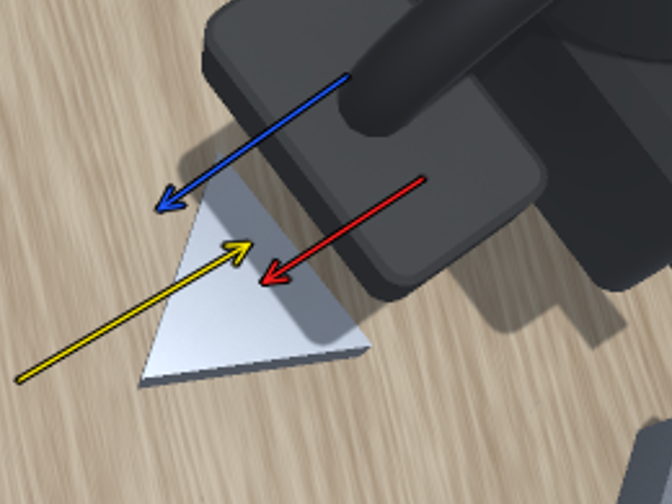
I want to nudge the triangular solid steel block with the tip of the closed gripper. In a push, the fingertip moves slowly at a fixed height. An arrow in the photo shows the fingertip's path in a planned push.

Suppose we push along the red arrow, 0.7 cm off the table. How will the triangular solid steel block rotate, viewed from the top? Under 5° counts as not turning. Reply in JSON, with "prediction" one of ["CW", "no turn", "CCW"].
{"prediction": "no turn"}
